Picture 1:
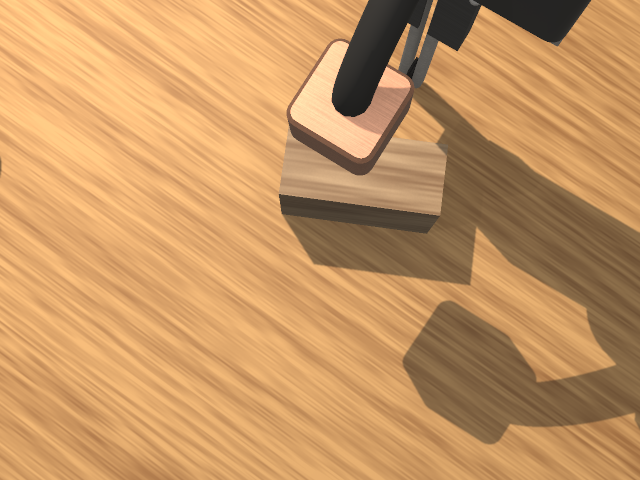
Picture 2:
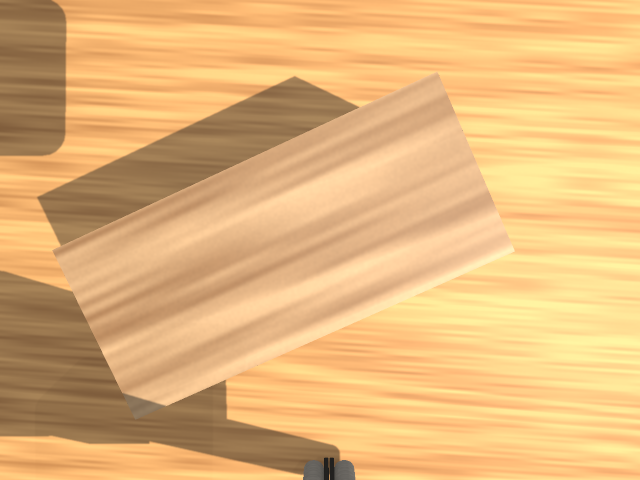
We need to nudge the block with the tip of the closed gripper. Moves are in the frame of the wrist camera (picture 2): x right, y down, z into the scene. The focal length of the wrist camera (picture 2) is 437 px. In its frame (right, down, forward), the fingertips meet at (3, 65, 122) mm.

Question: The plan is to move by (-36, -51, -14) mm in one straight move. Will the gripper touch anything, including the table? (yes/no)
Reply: yes

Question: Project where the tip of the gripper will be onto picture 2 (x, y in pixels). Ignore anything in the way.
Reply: (182, 295)
